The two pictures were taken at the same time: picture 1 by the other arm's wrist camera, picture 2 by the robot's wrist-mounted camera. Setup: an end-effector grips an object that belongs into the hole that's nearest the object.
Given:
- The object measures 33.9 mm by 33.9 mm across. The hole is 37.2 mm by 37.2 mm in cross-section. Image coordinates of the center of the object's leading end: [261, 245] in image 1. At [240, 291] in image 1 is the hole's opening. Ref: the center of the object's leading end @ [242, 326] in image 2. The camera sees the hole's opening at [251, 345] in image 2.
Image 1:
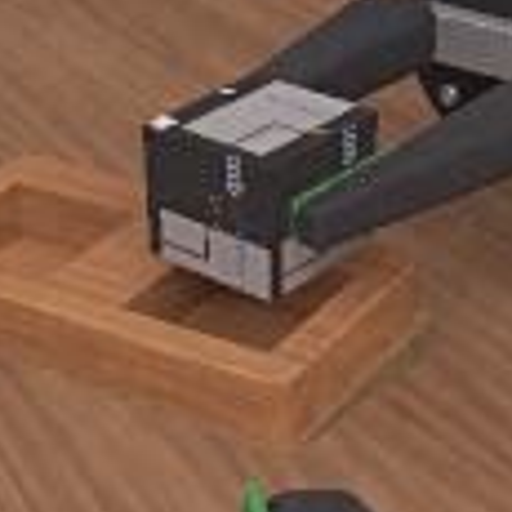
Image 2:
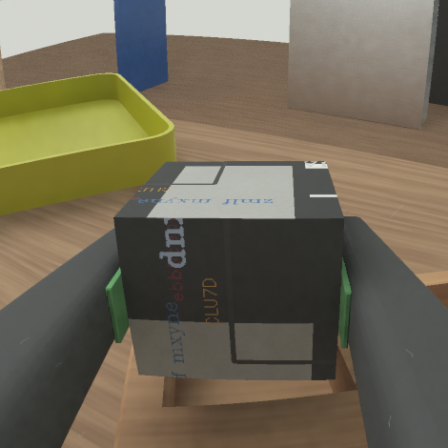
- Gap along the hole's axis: 9 mm
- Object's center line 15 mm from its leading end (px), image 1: [260, 182]
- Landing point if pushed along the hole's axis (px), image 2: [244, 361]
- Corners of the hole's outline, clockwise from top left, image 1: [120, 307], [214, 235], [358, 275], [268, 354]
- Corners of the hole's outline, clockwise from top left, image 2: [170, 307], [316, 297], [357, 389], [162, 407]
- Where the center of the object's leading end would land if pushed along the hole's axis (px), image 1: [262, 282]
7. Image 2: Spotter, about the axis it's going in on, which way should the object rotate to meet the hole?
Counterclockwise
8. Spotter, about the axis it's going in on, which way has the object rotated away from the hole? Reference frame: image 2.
Clockwise
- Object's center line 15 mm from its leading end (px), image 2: [239, 258]
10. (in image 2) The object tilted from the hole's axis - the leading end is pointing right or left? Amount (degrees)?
0 degrees
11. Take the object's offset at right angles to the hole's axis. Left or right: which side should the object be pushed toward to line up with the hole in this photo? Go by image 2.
right
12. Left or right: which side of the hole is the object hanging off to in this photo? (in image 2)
left
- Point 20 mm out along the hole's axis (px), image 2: [248, 263]
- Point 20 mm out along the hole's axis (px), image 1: [238, 208]
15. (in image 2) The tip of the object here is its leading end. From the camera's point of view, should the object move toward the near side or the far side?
Toward the far side.
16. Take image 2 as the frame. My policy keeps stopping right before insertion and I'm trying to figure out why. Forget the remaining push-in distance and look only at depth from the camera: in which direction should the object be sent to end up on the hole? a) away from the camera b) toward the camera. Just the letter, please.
a
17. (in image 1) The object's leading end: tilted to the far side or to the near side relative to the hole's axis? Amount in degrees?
0 degrees
